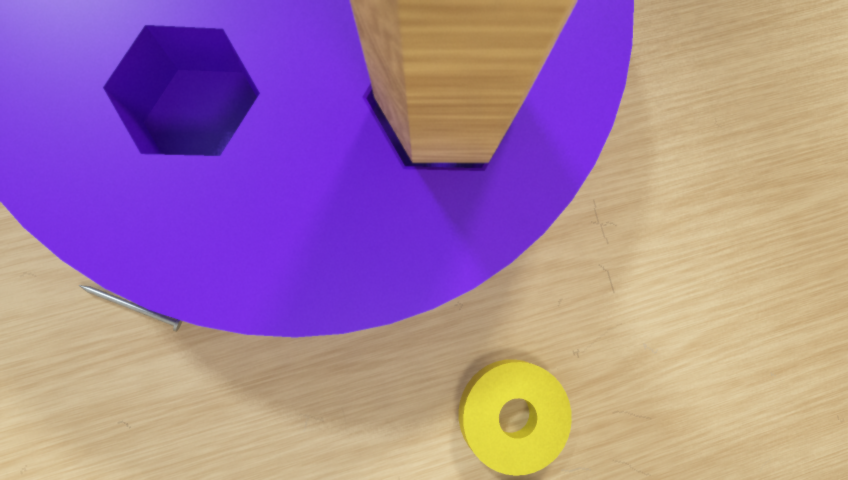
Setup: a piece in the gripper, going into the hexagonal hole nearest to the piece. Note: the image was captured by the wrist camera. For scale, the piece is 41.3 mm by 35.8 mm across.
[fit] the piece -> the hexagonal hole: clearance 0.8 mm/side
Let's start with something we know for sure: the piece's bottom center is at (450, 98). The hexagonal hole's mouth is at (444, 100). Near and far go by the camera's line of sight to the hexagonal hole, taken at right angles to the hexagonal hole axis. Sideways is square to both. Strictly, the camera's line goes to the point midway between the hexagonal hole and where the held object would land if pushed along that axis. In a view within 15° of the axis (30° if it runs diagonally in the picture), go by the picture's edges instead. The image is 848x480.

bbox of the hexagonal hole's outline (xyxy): [371, 33, 515, 167]
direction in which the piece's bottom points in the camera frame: [0.00, 0.08, 1.00]
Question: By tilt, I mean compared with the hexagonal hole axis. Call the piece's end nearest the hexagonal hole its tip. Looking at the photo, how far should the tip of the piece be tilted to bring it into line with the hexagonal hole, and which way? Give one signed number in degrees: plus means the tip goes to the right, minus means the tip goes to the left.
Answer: -6°
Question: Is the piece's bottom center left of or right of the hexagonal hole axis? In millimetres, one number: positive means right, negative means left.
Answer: 1.3
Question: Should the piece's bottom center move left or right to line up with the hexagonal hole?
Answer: left
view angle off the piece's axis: 17°
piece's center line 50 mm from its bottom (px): (460, 25)
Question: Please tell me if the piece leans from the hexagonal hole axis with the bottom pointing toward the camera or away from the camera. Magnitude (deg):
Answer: away, 4°
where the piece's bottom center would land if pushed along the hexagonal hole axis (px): (448, 101)
